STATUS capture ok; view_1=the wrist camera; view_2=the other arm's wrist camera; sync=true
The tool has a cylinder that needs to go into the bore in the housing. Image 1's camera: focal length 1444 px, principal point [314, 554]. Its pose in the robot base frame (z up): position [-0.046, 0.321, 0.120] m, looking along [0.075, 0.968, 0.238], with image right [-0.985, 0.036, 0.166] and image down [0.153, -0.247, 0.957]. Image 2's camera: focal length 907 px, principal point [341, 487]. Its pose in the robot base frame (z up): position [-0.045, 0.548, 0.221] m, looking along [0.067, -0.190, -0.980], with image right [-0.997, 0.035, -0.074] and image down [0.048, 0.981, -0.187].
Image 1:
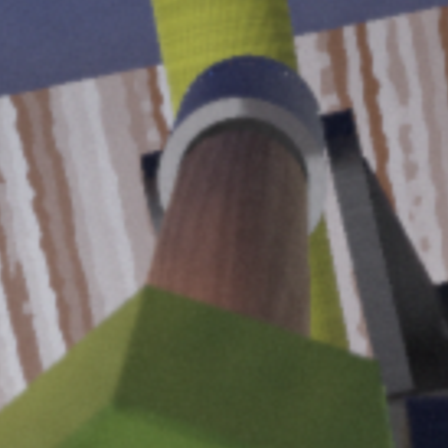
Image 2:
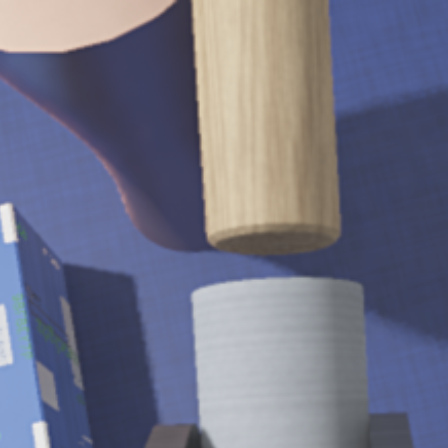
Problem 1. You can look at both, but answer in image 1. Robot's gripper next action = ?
It's lined up and straight, so slide it straight in.
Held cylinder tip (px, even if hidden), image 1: [240, 197]
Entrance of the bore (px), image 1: [242, 184]
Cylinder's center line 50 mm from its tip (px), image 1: [220, 350]
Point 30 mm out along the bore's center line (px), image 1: [232, 260]
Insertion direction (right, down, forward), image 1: [-0.01, -0.49, 0.87]
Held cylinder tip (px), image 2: [274, 243]
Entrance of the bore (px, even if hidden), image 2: [278, 292]
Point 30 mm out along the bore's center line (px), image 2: [263, 38]
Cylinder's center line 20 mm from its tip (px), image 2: [265, 74]
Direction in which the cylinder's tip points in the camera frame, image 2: [0.05, 1.00, 0.07]
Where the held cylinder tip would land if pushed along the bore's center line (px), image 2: [277, 292]
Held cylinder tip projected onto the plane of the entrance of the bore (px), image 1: [242, 184]

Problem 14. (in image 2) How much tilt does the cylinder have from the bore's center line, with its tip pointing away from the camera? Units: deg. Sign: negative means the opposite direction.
0

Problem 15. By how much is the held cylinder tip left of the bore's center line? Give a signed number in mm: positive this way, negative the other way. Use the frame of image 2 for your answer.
0.1
